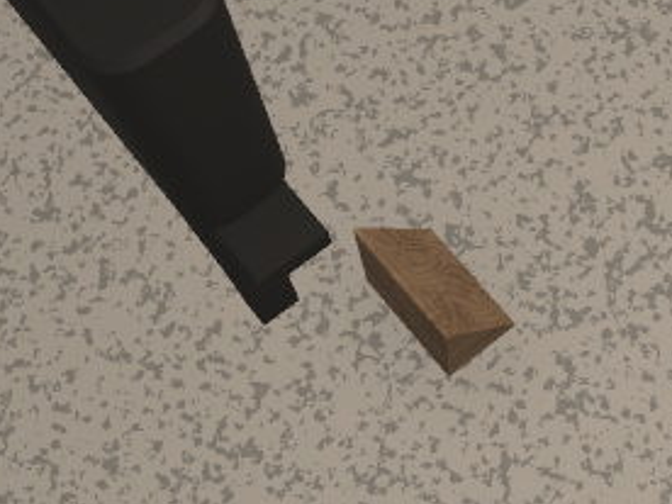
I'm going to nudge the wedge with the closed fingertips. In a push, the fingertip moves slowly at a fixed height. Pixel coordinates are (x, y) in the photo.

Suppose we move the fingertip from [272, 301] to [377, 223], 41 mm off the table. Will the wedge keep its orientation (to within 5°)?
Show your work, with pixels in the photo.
In the photo, it goes mostly right.
The center of mass is at [429, 295]. Projected to the push's height, it's at [426, 270].
The push's line passes above the center of mass.
Pushing right, above the center of mass, turns it clockwise.
Answer: No.
